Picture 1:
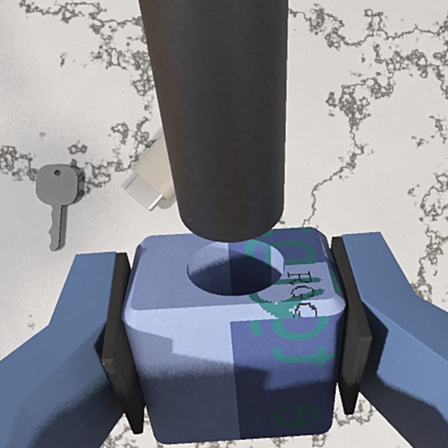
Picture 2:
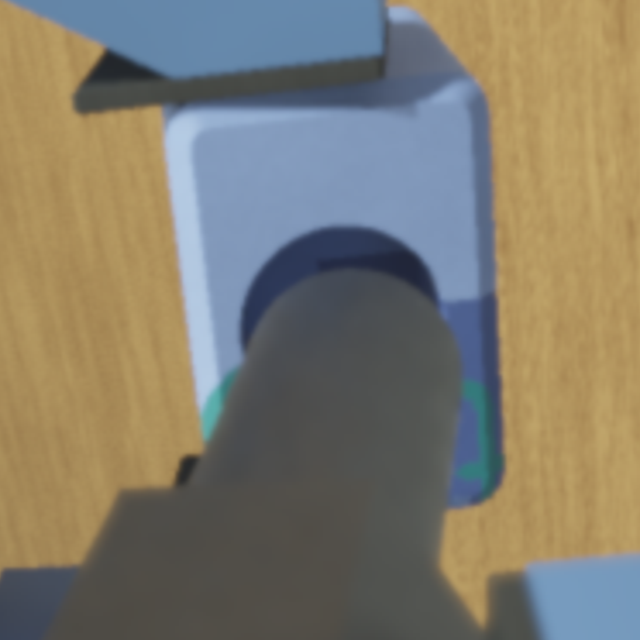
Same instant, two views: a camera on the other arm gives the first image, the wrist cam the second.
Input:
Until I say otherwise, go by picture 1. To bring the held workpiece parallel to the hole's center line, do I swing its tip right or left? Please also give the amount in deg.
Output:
left, 1°
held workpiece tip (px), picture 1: (232, 214)

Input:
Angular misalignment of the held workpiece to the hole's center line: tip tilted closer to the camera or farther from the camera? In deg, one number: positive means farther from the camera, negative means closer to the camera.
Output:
11

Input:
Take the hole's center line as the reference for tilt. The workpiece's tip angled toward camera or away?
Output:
away
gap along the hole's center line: 10.2 mm
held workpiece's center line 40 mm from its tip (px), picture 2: (298, 580)
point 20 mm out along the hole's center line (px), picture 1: (228, 158)
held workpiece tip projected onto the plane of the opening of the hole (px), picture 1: (235, 265)
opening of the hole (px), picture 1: (235, 265)
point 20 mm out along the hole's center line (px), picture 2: (370, 410)
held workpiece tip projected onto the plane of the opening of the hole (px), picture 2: (343, 330)
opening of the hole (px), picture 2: (343, 329)
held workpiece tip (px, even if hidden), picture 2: (356, 368)

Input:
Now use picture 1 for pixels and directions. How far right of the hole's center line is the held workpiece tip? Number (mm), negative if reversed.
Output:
0.0
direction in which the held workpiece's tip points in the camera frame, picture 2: [0.11, -0.51, 0.85]
